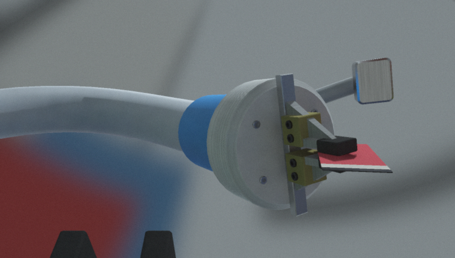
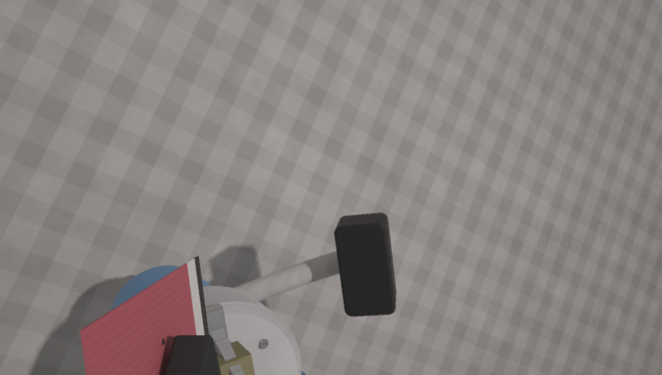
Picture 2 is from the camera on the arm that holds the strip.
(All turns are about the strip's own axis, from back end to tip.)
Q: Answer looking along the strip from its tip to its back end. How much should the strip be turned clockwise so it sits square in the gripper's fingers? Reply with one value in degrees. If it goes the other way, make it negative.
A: -7

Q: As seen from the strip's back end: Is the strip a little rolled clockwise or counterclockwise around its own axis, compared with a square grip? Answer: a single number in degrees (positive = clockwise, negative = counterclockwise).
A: -7

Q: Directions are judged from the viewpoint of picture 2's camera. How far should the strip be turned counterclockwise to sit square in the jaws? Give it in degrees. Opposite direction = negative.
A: -7
